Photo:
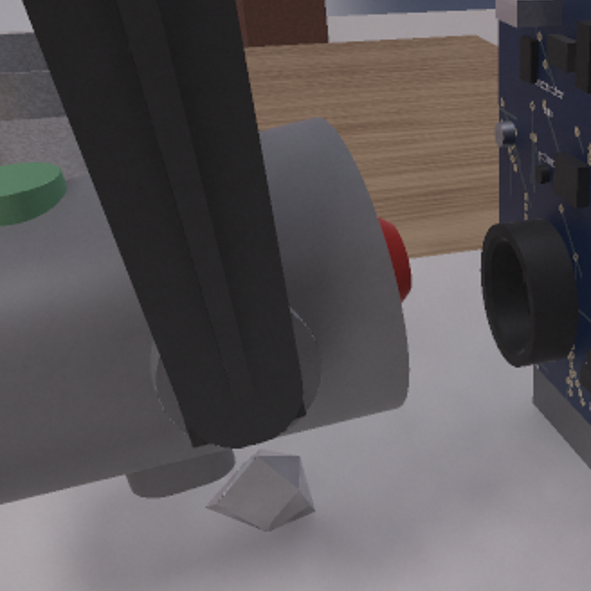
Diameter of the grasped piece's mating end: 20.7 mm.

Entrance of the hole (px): (506, 296)
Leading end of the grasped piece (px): (398, 258)
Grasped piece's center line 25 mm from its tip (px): (263, 291)
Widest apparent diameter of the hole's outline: 112 px
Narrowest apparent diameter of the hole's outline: 38 px
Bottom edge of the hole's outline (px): (514, 351)
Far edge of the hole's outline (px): (488, 298)
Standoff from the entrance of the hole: 24.3 mm
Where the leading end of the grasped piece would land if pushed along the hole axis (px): (520, 241)
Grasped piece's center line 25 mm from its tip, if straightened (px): (259, 277)
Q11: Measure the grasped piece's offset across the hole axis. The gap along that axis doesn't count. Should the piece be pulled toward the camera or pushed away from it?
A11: pushed
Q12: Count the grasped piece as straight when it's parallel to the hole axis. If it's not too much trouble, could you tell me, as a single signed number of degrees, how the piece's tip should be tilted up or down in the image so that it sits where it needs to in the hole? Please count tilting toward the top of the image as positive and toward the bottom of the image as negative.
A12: -5.6°
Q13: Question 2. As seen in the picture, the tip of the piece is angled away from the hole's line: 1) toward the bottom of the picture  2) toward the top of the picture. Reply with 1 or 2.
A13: 2
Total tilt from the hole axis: 5.7 deg
